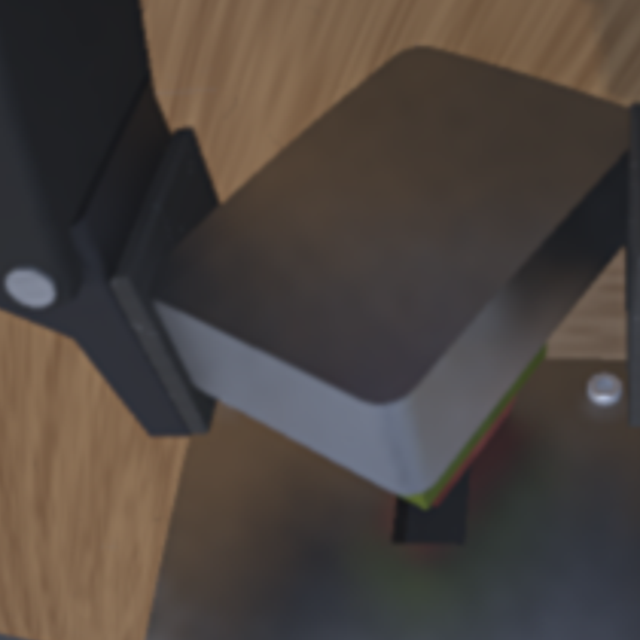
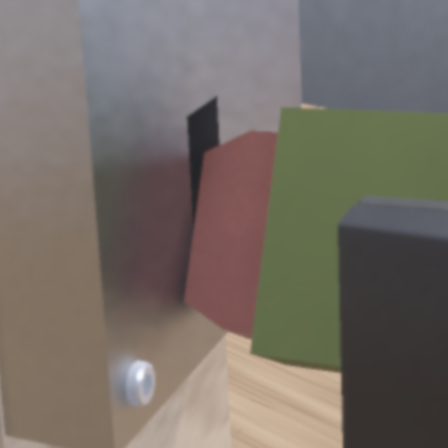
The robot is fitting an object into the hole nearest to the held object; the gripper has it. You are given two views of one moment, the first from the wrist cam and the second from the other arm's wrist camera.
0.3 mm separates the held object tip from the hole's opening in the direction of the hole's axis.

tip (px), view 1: (453, 447)
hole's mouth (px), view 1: (434, 467)
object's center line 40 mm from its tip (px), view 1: (405, 210)
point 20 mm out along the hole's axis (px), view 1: (414, 366)
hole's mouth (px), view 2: (207, 201)
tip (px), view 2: (204, 231)
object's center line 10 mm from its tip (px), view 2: (294, 240)
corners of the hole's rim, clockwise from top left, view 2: (186, 116), (217, 95), (226, 278), (197, 308)
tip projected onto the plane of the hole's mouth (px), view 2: (201, 231)
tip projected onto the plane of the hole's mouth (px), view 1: (453, 448)

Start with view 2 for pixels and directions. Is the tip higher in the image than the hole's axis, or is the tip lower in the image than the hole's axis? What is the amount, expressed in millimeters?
lower, 3.4 mm

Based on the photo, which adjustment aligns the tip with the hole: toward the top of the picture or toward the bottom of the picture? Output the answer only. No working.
up

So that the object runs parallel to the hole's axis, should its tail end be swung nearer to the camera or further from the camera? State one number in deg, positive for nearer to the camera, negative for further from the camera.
1

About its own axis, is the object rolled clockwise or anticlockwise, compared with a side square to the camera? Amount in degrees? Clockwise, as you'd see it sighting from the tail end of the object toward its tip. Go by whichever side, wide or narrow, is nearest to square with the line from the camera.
clockwise, 9 degrees

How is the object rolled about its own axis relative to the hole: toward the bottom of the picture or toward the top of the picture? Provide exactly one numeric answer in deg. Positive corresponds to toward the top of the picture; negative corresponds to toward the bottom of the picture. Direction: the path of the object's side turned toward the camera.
30

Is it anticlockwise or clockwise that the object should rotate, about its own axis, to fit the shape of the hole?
anticlockwise

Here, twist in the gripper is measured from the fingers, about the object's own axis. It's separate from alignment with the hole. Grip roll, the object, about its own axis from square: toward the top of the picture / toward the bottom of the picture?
up

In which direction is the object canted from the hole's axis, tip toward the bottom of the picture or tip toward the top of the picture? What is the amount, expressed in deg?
0 degrees

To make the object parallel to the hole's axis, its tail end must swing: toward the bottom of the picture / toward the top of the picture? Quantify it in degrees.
0 degrees
